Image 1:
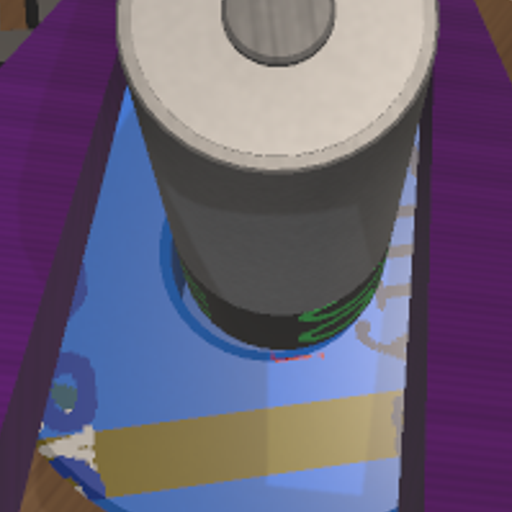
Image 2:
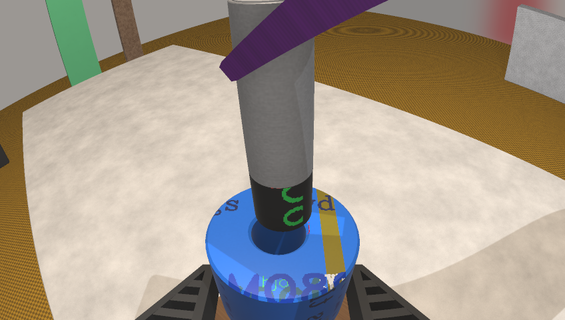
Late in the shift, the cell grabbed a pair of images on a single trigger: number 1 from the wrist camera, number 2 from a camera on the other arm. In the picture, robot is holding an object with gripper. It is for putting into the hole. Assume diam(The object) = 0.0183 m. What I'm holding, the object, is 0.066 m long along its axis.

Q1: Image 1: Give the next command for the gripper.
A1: Tilt the object's back end 2 degrees toward the bottom of the picture, pivoting on its tip. Move the object 1 mm to the left and 1 mm toward the top of the picture. Then guide it straight in.
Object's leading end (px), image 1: (284, 249)
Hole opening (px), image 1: (271, 249)
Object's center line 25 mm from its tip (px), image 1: (282, 183)
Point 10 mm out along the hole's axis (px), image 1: (273, 231)
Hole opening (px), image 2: (278, 230)
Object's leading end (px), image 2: (283, 210)
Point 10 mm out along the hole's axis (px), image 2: (278, 210)
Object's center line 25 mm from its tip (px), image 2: (279, 147)
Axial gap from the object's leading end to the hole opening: 9 mm
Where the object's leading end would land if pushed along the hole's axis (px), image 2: (283, 228)
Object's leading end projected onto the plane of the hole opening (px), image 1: (282, 265)
